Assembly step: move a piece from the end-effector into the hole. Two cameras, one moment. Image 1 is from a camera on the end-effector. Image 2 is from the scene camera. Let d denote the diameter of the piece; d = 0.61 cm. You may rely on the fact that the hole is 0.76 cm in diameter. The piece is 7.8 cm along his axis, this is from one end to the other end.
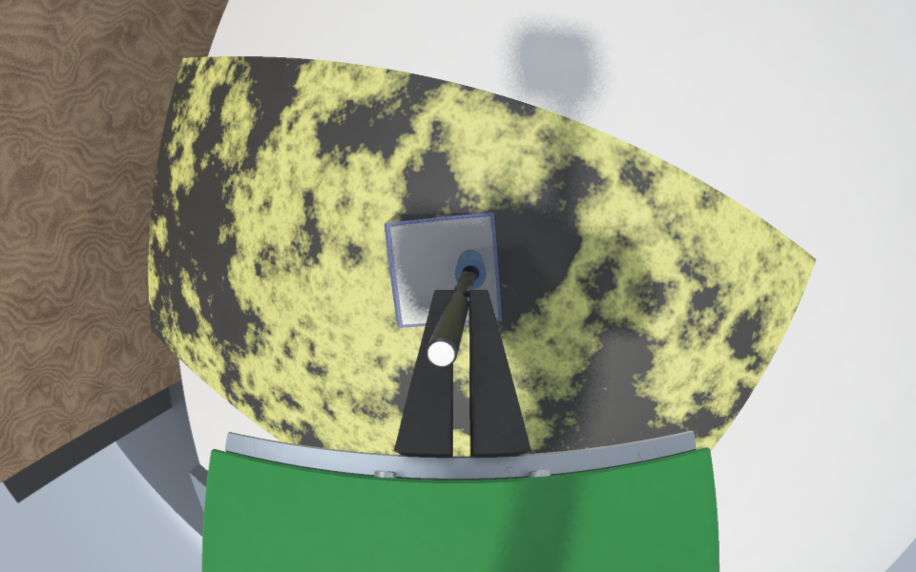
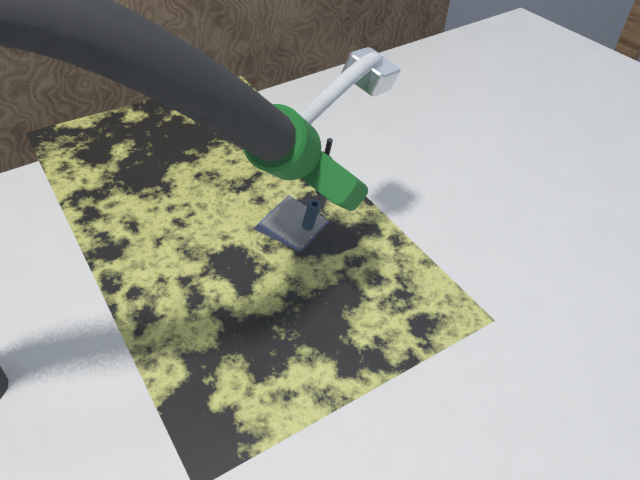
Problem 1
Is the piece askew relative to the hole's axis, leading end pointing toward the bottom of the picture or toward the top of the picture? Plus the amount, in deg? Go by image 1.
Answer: up, 1.0°
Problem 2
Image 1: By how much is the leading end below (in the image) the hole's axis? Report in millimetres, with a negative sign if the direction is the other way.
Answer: -2.2
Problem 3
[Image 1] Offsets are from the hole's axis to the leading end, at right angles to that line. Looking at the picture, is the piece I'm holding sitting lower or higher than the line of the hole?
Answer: higher
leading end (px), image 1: (468,275)
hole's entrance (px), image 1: (470,274)
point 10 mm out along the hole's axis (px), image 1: (470,278)
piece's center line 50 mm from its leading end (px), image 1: (456,311)
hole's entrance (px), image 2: (314,203)
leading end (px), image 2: (317,193)
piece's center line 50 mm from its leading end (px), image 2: (325,160)
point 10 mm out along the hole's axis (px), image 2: (316,197)
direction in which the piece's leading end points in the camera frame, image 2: [-0.16, 0.64, 0.75]
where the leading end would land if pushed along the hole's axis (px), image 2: (315,202)
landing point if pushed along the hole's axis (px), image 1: (468,269)
